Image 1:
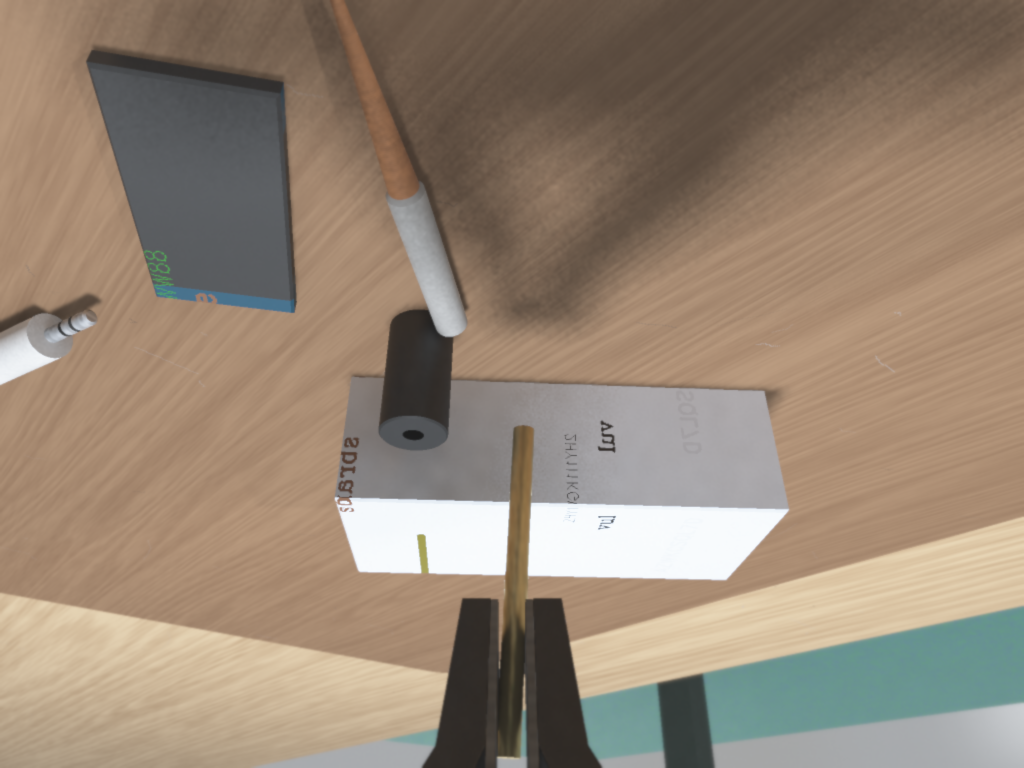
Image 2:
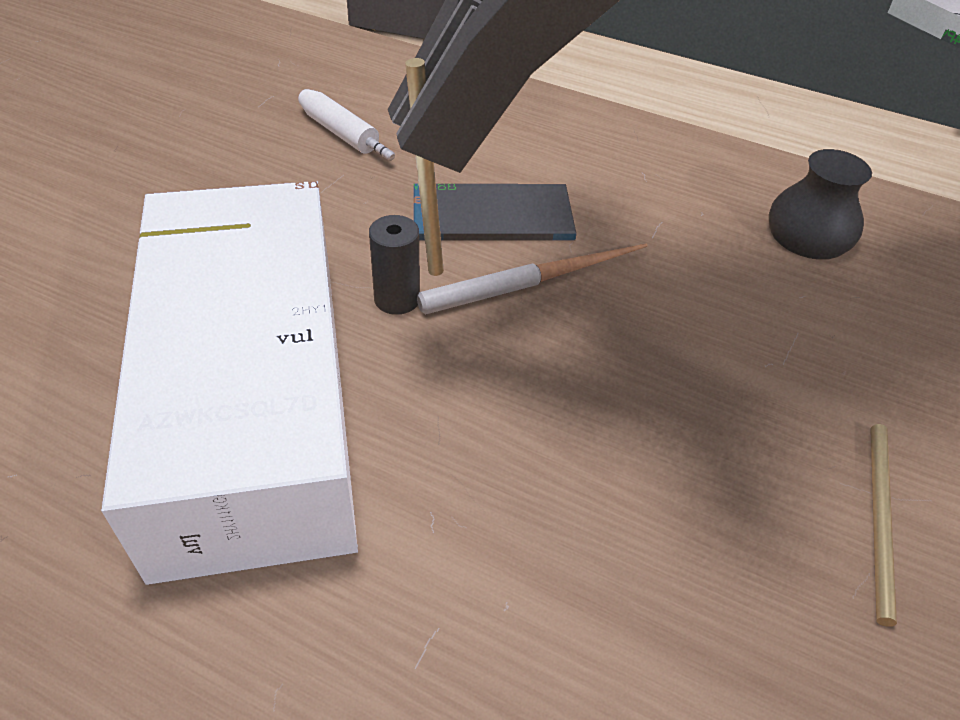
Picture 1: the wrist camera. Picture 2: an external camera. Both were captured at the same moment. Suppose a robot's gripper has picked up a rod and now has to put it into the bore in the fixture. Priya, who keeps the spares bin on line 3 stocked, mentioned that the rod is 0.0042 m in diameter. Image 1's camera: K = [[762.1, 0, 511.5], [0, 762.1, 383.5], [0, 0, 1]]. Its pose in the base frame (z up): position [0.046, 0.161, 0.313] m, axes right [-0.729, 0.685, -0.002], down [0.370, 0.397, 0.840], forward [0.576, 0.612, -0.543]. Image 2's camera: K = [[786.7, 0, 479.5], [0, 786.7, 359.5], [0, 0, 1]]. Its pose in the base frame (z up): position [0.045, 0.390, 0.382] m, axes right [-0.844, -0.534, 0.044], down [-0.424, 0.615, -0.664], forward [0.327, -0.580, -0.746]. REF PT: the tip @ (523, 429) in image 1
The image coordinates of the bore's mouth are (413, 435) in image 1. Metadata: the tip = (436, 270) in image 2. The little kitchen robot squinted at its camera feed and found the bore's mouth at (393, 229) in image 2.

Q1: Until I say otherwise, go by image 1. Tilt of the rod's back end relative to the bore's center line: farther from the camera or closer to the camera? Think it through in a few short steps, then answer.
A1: If it were straight, the rod would be seen about 61° from end-on
It's seen about 65° from end-on
Its back end leans 65 - 61 = 4° farther from the camera, so its tip points closer to the camera
Answer: Farther
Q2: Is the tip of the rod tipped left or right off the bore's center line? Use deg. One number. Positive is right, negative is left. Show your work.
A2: Tip at (523, 429)
50 mm back along its center line: (510, 702)
If it were straight, that would be at (525, 699)
The difference has a component of 13.7 px left
At about 6.08 px/mm, that's 13.7 / 6.08 = 2.3 mm
Its back end leans asin(2.3 / 50) = 3° that way, so its tip points right
Answer: +3
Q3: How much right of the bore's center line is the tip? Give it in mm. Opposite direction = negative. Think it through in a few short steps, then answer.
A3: Tip at (523, 429), bore at (413, 435)
Gap along the axis ≈ 2.9 mm
Pushed straight in, it lands at (523, 417)
Its miss has a component of 109.7 px right
Scale that way ≈ 4.92 px/mm
Offset = 109.7 / 4.92 = 22.3 mm
Answer: +22.3
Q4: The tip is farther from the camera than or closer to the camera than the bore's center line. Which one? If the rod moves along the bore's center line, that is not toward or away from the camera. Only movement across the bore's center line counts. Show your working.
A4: Image 1: tip at (523, 429), bore at (413, 435)
Image 2: tip at (436, 270), bore at (393, 229)
Let g be the gap along the axis, d the offset away from image 1's camera, and s the offset to the right in image 1
s ≈ 22.3 mm
In image 1 it looks -2.6 mm out along the axis: 0.88 g + 0.48 d - 0.04 s = -2.6
In image 2 it looks 10.7 mm across the axis (right is positive): -1.0 d + 0.08 s = 10.7
Solving: g = 2.9 mm, d = -8.9 mm
Answer: Closer
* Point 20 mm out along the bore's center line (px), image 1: (405, 525)
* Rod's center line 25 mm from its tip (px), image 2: (428, 192)
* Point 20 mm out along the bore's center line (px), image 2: (391, 171)
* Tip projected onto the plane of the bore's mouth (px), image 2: (436, 278)
